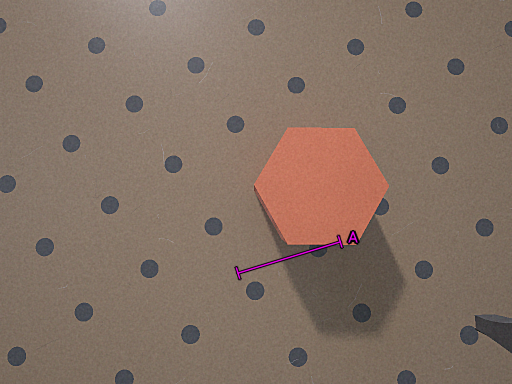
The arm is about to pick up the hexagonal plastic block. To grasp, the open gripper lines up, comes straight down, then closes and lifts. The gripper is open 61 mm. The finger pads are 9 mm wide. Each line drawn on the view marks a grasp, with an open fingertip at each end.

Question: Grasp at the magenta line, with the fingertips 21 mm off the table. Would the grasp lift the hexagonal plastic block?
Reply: No
